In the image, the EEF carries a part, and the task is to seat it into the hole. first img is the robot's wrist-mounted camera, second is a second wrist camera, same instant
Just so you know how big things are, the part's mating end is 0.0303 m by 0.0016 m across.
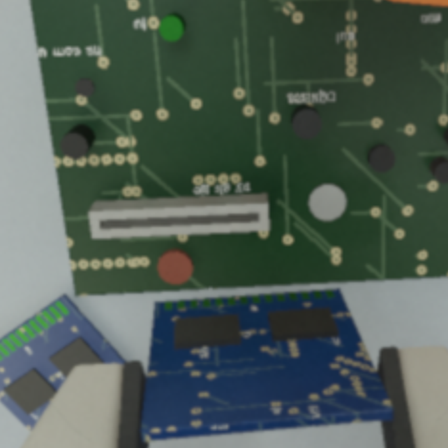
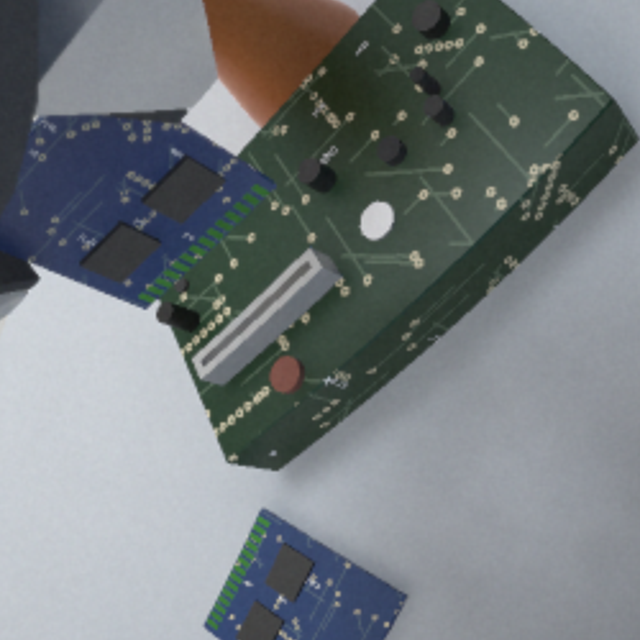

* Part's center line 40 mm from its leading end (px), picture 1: [269, 425]
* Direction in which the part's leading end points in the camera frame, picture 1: [-0.12, -0.41, 0.90]
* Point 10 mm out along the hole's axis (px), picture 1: [176, 237]
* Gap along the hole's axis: 28.8 mm
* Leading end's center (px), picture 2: [208, 248]
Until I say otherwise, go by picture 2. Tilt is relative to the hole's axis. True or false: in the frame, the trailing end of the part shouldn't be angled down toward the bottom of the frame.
False
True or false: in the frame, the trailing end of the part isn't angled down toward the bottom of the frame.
True
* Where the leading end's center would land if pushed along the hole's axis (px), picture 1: [246, 242]
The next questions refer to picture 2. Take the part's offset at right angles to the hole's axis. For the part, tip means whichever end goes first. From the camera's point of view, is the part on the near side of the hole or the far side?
The near side.
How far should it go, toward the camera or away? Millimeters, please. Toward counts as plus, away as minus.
-10.9 mm
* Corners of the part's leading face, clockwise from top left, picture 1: [154, 301], [339, 287], [339, 296], [155, 310]
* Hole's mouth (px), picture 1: [179, 221]
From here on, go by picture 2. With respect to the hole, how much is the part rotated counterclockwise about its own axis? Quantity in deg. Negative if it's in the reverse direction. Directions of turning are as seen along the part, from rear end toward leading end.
0
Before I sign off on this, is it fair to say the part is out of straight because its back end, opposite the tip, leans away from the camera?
No
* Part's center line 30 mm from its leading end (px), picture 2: [70, 177]
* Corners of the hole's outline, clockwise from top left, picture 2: [200, 360], [307, 259], [311, 267], [203, 367]
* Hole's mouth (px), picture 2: [254, 316]
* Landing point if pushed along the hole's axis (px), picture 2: [310, 292]
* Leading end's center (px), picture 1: [248, 298]
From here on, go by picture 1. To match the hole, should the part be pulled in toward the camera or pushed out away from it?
Pulled in
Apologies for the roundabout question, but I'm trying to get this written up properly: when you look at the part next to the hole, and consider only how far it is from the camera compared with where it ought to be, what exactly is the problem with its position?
It's too far from the camera
